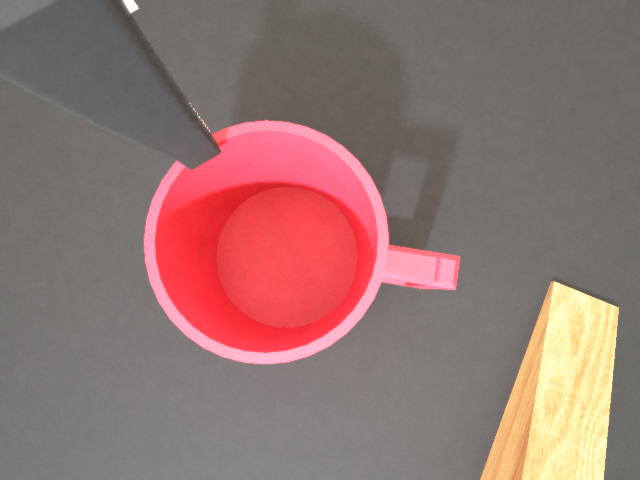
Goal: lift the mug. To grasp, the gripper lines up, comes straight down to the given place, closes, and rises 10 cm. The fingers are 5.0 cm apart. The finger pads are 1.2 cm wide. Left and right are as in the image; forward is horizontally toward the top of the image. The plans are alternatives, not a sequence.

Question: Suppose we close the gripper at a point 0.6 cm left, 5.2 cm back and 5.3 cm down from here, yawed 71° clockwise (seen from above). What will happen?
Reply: A finger hits the mug on the way in.

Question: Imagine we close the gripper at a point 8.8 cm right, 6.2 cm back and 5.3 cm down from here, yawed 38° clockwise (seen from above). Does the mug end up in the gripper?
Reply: Yes

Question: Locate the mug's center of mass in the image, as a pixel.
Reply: [294, 253]

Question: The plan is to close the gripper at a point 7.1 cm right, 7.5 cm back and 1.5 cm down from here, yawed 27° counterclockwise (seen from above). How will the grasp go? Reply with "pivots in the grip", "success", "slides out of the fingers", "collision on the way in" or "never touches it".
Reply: success

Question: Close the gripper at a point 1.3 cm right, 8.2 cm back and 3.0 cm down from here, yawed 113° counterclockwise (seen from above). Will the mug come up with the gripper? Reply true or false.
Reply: true

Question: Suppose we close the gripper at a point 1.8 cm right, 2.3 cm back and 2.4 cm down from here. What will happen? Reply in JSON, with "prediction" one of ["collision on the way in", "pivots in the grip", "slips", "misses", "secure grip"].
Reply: {"prediction": "secure grip"}

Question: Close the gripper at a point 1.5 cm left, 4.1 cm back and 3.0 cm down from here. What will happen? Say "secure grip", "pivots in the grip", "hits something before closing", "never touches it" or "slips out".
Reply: hits something before closing

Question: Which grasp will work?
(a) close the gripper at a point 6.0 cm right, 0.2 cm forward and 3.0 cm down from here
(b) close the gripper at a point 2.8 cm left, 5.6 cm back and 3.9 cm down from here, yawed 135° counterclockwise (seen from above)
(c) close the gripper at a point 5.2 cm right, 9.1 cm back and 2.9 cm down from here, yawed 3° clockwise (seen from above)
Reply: (c)
